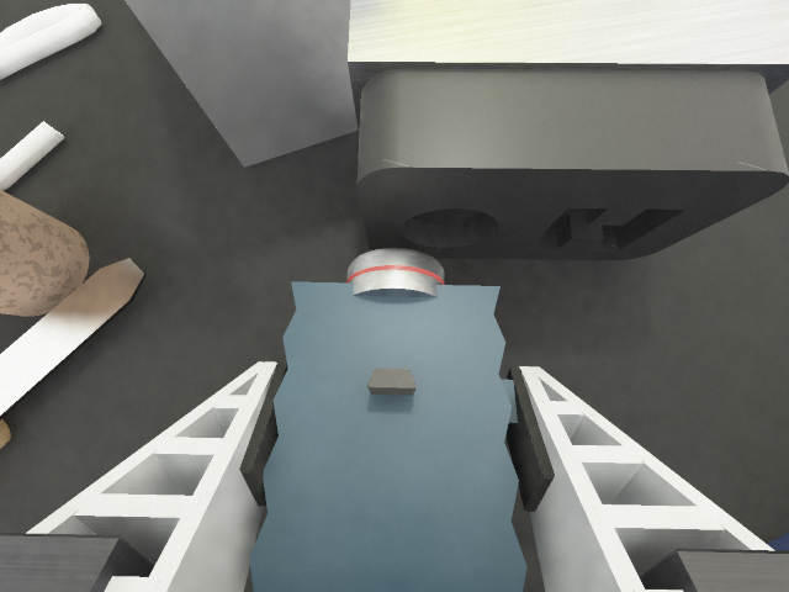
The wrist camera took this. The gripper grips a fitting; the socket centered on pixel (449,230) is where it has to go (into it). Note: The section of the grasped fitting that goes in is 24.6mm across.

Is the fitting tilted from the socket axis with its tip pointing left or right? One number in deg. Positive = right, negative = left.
0
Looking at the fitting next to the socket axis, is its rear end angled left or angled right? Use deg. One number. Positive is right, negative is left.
0
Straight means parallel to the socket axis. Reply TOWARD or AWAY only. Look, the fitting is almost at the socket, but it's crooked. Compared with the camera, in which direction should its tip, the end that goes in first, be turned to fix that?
TOWARD
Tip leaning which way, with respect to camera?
Away from the camera.
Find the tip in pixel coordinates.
(396, 271)
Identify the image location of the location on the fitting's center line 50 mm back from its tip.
(390, 492)
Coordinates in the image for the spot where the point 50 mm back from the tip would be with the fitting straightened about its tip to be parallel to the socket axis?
(392, 484)
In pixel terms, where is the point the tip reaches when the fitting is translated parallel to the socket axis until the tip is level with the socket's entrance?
(396, 231)
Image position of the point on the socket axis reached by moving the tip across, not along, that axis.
(449, 270)
